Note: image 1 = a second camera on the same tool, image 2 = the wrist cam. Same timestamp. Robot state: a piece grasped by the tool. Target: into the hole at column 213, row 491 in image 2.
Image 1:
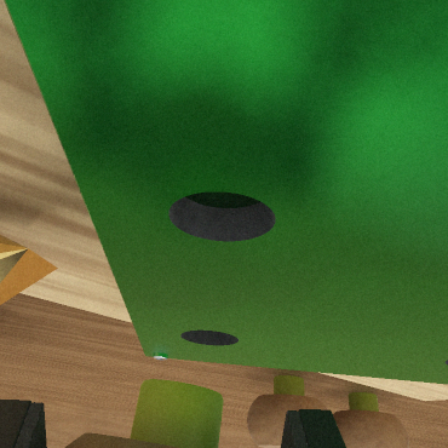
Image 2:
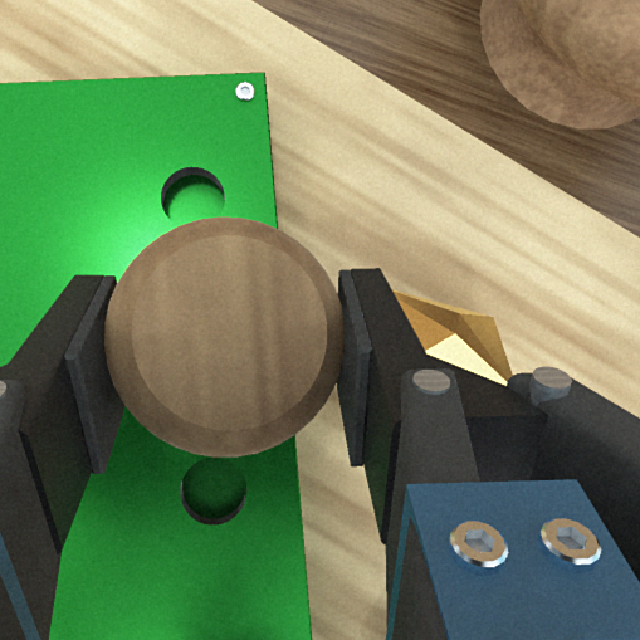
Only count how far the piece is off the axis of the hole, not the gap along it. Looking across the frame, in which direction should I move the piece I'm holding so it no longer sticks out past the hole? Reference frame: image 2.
To the left.

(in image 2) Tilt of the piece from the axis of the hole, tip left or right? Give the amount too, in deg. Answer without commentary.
Left, 4°

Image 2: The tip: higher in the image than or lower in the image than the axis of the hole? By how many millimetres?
Higher, 34.2 mm
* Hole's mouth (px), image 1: (221,218)
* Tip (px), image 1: (182,388)
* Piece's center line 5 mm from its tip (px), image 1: (177,419)
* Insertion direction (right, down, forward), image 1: [0.09, -0.82, 0.56]
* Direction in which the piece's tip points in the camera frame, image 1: [0.16, -0.82, 0.55]
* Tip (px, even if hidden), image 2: (221,341)
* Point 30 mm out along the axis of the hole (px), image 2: (208,524)
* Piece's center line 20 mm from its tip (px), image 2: (227,335)
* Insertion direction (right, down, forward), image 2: [-0.07, 0.09, 0.99]
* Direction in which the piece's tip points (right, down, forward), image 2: [-0.15, 0.10, 0.98]
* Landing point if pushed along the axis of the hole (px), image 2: (222,345)
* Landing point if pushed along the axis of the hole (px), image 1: (191,292)

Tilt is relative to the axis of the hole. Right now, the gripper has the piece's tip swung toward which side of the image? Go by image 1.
Right

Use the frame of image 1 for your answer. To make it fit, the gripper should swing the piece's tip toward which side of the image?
Left

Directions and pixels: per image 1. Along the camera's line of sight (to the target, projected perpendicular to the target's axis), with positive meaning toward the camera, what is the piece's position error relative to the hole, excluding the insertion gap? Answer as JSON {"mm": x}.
{"mm": -34.0}
